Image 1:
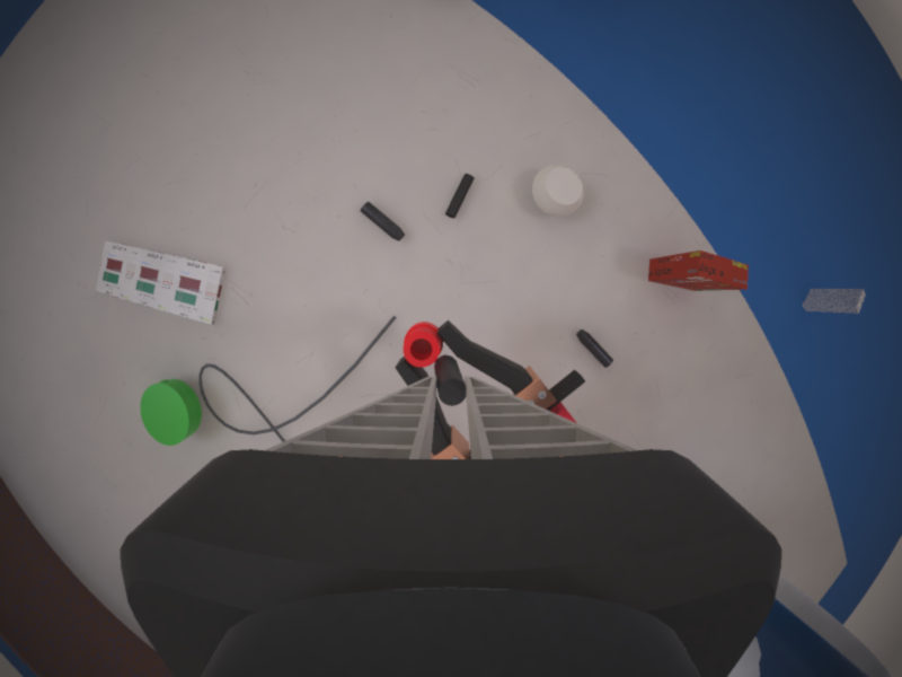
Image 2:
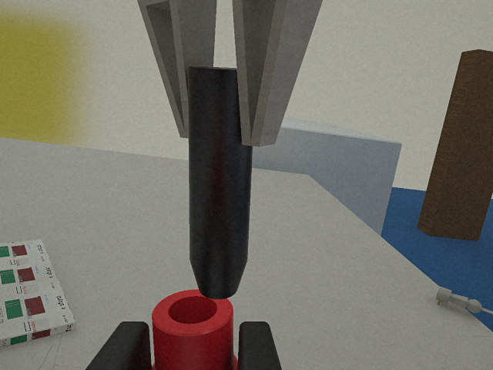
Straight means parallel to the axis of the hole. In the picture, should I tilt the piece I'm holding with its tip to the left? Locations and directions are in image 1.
No

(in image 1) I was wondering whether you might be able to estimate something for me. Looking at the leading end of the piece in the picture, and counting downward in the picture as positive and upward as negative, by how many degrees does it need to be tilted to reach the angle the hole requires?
+2.4°

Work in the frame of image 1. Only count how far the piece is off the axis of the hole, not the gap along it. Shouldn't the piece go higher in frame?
Yes

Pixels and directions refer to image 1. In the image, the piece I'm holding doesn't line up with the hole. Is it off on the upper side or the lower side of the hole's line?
lower

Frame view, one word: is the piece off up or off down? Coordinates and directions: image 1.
down

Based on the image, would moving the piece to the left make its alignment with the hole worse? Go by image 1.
No

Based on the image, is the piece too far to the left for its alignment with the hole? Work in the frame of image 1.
No

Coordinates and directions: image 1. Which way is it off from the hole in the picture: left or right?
Right
